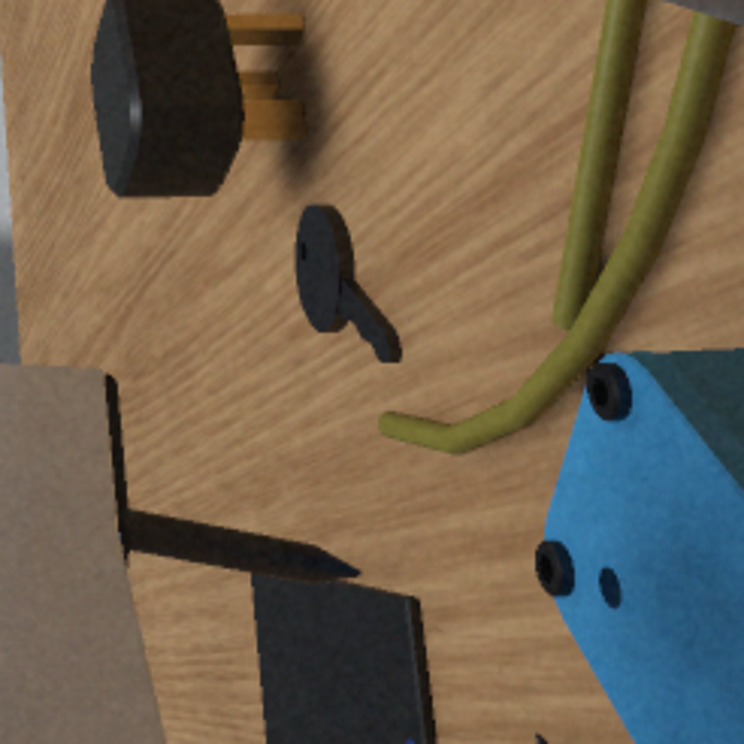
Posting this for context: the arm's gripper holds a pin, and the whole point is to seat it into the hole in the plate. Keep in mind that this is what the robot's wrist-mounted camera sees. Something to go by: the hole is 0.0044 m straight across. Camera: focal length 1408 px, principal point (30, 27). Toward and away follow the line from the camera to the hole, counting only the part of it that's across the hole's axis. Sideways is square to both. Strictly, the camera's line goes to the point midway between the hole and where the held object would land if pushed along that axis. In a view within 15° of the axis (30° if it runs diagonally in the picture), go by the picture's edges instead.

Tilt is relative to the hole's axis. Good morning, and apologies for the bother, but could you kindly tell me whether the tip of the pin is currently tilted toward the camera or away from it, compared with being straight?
Away

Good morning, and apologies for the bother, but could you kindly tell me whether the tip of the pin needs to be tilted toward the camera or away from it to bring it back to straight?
Toward

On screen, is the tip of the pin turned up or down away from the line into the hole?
down

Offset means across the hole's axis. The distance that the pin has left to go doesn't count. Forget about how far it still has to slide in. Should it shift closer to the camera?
Yes

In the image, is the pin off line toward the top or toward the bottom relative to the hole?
Toward the top
